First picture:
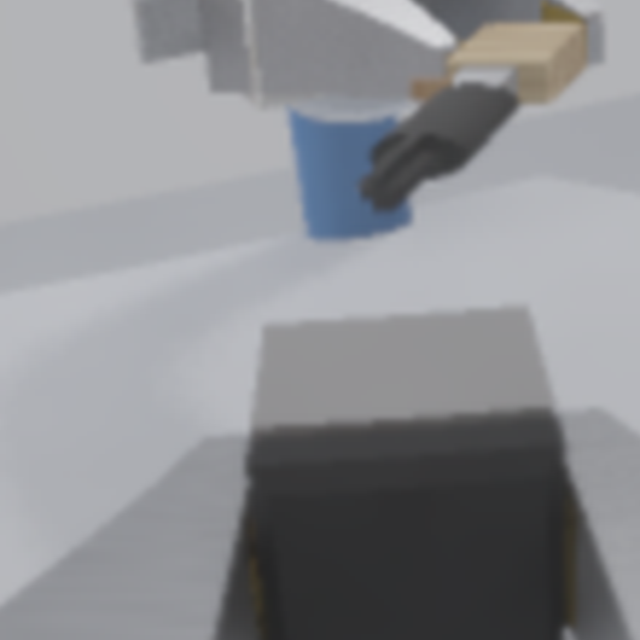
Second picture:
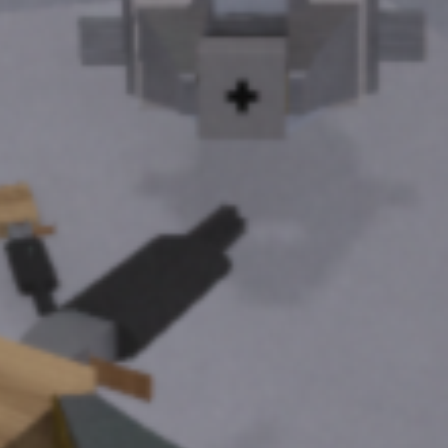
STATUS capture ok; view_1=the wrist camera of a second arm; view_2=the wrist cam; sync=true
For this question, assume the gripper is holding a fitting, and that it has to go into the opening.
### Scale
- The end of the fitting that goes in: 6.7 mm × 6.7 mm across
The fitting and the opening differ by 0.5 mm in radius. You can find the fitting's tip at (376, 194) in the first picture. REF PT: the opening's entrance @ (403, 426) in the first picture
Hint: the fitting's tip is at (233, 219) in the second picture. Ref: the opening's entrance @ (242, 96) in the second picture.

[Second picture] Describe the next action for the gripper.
Swing the fitting's rear end 21° to the right and 5° toward the viewer, pivoting on its tip. Shift the fitting 2.0 mm to the left and 3.8 mm toward the viewer. Then slide it straight in.
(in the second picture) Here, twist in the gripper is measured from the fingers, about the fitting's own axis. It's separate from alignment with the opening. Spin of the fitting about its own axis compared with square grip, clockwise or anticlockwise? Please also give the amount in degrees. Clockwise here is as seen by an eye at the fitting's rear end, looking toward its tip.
anticlockwise, 2°
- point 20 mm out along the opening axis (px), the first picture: (396, 323)
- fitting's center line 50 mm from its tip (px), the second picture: (68, 353)
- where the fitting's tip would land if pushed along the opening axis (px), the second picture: (248, 113)
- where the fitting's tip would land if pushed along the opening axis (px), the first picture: (390, 467)
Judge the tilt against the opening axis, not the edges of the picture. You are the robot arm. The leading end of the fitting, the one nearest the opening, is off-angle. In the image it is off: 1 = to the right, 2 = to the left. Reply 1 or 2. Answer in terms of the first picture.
2
